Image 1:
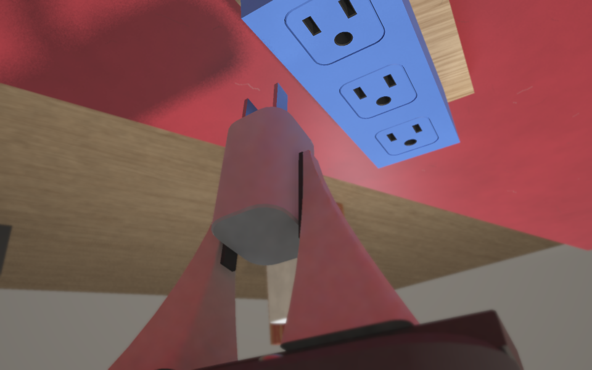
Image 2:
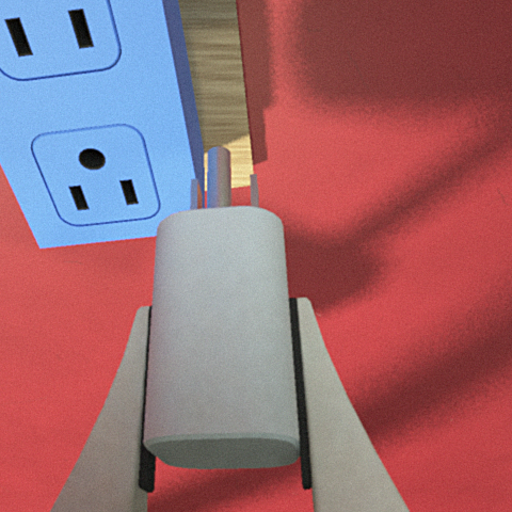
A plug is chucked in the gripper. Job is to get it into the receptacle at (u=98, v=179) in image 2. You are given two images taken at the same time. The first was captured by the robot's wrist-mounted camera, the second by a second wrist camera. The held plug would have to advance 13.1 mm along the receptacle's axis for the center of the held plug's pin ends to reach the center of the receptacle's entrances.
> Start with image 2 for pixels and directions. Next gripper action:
Swing the plug's rear end 16° toward the viewer, pivoting on its tip. Shift the plug 0.027 m to the left and 0.016 m away from the viewer. Then push it straight in.

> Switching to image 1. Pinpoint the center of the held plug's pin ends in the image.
x=274, y=106

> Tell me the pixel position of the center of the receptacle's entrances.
x=336, y=27

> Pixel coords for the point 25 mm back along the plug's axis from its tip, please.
x=270, y=155

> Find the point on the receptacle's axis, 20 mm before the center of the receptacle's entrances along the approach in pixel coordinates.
x=344, y=75

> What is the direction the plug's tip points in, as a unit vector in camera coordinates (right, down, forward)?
[0.01, -0.76, 0.65]

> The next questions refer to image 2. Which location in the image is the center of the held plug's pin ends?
x=222, y=169

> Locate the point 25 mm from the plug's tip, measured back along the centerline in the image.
x=223, y=275

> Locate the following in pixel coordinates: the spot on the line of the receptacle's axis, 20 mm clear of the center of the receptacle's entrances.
x=86, y=235

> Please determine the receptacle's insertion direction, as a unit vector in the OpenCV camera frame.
[-0.02, -0.67, 0.74]

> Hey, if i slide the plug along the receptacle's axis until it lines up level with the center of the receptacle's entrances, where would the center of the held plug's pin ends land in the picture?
x=220, y=135

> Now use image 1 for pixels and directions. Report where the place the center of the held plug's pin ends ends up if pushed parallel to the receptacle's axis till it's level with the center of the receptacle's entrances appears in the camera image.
x=271, y=78
